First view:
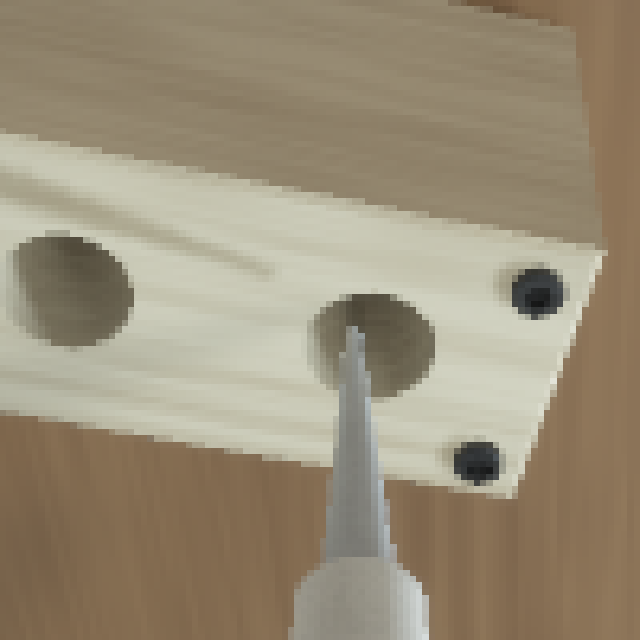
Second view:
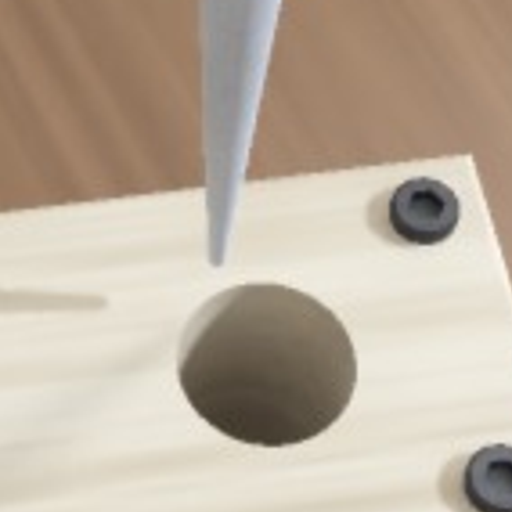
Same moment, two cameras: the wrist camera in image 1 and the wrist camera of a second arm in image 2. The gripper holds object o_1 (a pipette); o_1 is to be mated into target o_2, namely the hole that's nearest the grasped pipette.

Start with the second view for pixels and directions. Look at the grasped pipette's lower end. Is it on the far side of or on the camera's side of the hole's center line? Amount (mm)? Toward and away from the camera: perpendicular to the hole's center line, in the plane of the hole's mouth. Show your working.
The second view: tip at (216, 259), hole at (266, 362)
The first view: tip at (353, 332), hole at (370, 347)
Let g be the gap along the axis, d the offset away from the second view's camera, and s the offset to the right in the second view
s ≈ -5.1 mm
In the second view it looks 6.8 mm out along the axis: 0.44 g + 0.9 d + 0.03 s = 6.8
In the first view it looks -1.5 mm out along the axis: 0.61 g - 0.67 d + 0.43 s = -1.5
Solving: g = 6.3 mm, d = 4.7 mm
Answer: Far side, 4.7 mm

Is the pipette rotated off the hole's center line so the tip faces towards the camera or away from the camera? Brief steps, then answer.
If it were straight, the pipette would be seen about 29° from end-on
It's seen about 34° from end-on
Its back end leans 34 - 29 = 5° away from the camera, so its tip points towards the camera
Answer: Towards
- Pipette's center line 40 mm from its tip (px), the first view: (358, 582)
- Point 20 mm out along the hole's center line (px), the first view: (369, 474)
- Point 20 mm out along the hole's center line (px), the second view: (293, 237)
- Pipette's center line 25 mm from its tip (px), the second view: (235, 46)
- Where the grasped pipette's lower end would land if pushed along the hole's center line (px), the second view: (211, 297)
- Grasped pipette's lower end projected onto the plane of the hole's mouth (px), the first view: (353, 294)
